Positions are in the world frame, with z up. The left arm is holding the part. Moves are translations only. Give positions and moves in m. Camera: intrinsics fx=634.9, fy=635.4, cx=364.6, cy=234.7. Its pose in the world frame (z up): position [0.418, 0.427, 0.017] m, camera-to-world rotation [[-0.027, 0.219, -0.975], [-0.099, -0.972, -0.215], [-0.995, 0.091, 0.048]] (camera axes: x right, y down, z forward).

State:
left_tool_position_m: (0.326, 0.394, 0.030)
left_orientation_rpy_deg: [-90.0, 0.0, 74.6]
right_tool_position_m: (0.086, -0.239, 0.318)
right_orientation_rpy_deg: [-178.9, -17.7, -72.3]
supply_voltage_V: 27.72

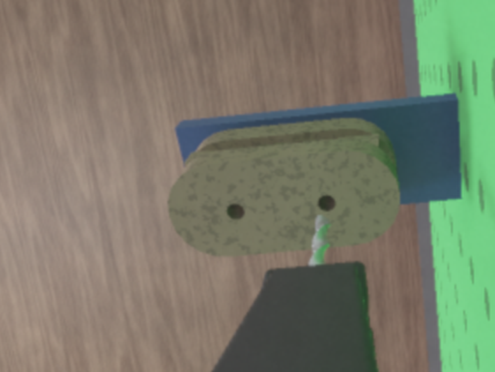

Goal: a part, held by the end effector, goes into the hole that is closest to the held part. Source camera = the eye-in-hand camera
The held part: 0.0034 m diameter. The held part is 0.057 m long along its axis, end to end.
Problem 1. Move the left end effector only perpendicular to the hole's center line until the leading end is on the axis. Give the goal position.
(0.326, 0.394, 0.030)
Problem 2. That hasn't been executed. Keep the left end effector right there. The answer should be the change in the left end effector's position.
(0.000, 0.000, 0.000)
